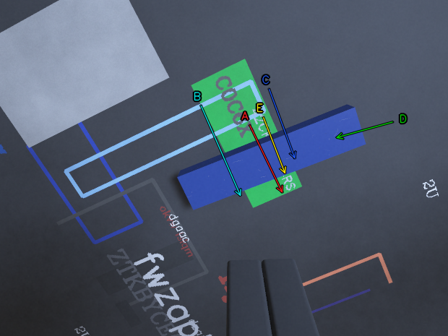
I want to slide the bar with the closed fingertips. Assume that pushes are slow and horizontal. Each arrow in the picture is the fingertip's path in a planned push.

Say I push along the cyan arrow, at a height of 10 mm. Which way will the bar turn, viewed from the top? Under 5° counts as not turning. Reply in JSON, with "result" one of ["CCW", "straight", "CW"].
{"result": "CCW"}
